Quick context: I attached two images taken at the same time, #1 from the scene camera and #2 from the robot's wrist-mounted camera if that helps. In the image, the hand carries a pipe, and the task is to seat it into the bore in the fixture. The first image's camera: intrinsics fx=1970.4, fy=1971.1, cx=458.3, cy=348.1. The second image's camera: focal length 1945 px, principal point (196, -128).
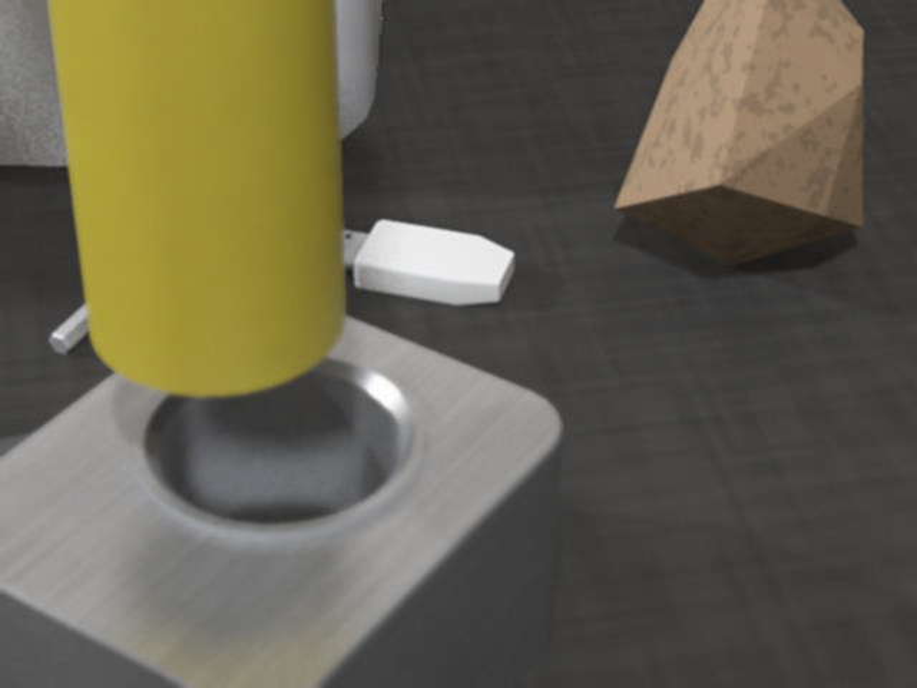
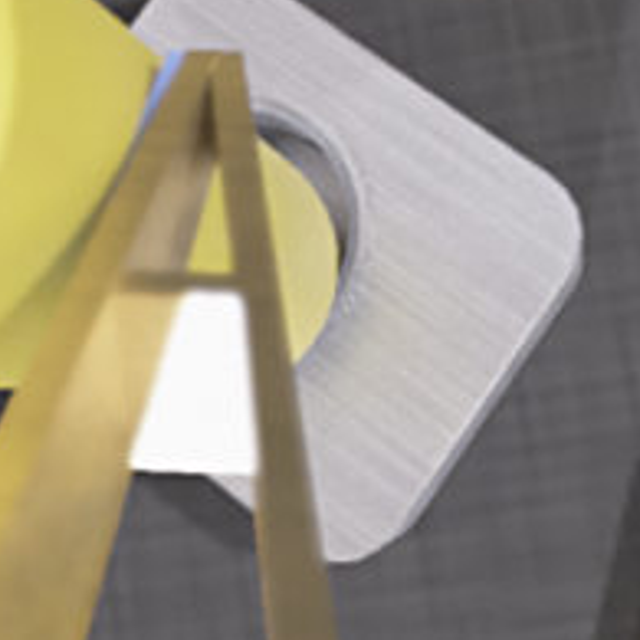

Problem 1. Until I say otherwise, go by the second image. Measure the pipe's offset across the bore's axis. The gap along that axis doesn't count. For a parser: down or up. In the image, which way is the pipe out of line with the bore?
down

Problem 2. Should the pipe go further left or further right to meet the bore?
left
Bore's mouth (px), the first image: (279, 434)
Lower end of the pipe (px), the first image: (218, 317)
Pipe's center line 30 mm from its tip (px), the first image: (198, 65)
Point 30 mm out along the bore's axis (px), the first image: (266, 206)
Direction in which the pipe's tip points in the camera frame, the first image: [-0.01, 0.80, 0.60]
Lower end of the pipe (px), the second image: (211, 263)
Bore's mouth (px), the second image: (229, 223)
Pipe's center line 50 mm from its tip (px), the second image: (100, 220)
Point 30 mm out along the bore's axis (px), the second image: (178, 196)
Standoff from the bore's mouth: 16.7 mm
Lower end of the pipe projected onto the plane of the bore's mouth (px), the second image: (237, 274)
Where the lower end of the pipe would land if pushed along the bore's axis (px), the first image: (228, 440)

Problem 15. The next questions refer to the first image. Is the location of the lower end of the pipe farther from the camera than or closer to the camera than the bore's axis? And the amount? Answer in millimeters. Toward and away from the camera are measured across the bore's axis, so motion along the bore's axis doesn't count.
Closer, 0.4 mm
